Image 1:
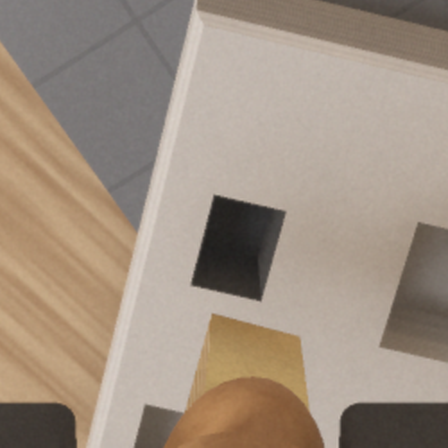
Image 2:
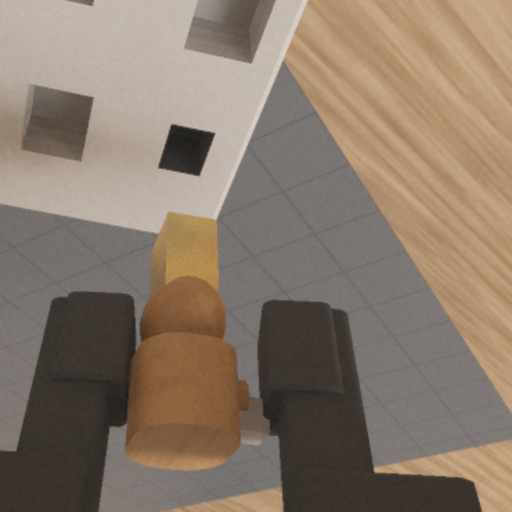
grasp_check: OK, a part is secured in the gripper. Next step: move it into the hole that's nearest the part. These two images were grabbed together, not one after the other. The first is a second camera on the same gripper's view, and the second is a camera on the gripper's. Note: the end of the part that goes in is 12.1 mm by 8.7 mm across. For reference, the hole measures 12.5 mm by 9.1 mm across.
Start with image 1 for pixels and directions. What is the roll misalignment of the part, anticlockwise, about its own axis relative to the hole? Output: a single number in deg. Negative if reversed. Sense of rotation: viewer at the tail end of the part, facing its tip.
-1
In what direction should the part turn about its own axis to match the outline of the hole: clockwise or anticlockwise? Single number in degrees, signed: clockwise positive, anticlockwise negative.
-1
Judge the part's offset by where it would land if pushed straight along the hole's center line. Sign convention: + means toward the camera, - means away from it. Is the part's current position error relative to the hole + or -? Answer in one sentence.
The error is -.
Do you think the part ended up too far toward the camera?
No
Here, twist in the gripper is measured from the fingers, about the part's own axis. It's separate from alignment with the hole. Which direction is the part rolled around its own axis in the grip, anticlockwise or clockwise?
Clockwise
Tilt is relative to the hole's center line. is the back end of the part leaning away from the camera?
no
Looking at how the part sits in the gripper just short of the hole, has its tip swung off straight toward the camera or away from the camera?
Its tip has swung 6° away from the camera.
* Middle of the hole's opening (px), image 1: (237, 248)
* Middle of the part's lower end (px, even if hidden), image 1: (239, 379)
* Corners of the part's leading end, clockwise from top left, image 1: (213, 313), (296, 335), (265, 443), (183, 421)
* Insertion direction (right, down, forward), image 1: [0.01, -0.21, 0.98]
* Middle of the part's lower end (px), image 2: (183, 234)
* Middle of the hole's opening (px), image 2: (185, 151)
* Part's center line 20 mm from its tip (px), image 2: (182, 336)
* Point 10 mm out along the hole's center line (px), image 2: (184, 185)
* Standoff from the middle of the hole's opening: 24 mm
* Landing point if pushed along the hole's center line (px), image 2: (186, 145)
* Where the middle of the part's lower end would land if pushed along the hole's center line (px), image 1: (236, 260)
